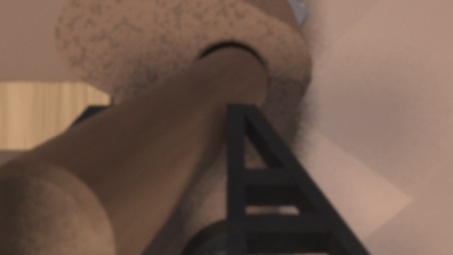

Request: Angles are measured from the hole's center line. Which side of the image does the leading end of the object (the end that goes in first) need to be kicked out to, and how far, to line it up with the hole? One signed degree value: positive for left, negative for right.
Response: 12°
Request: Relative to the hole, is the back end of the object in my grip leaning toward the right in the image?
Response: No
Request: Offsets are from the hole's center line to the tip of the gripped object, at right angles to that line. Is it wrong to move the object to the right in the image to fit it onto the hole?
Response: Yes
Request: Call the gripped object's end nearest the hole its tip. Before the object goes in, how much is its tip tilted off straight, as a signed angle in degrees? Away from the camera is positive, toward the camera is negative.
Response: +8°
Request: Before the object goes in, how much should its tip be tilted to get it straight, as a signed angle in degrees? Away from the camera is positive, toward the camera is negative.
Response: -8°
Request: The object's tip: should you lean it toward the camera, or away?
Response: toward
